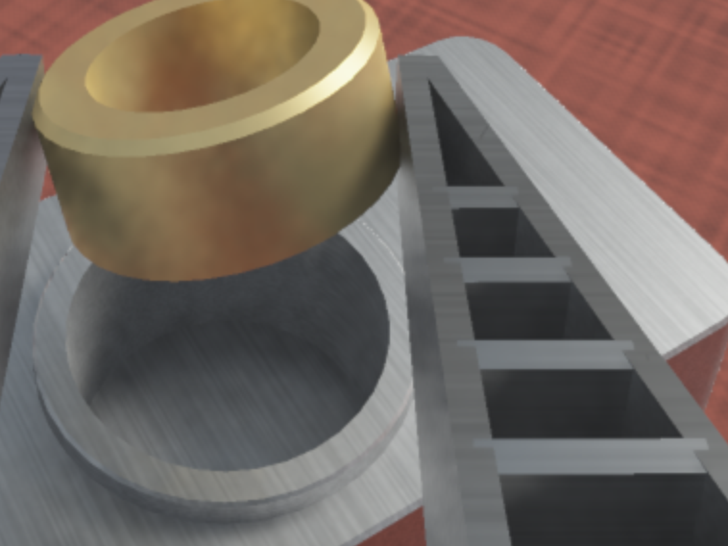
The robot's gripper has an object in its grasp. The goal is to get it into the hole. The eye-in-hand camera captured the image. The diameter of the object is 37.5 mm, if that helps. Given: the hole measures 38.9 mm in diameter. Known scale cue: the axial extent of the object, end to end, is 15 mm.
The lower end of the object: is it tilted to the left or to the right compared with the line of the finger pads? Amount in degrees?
13° right
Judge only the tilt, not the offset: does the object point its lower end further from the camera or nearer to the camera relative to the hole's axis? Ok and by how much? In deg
16° nearer
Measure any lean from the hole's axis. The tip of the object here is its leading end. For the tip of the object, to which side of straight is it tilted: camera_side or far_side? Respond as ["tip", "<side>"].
["tip", "camera_side"]
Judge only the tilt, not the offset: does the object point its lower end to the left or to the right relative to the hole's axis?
Right
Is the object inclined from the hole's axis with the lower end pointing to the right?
Yes
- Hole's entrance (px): (229, 321)
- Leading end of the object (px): (235, 172)
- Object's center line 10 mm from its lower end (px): (213, 91)
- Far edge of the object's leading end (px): (246, 90)
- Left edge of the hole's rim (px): (66, 321)
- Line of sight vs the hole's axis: 37°
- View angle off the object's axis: 60°
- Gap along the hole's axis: 26.6 mm
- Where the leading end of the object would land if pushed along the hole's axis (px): (232, 328)
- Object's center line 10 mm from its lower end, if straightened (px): (236, 105)
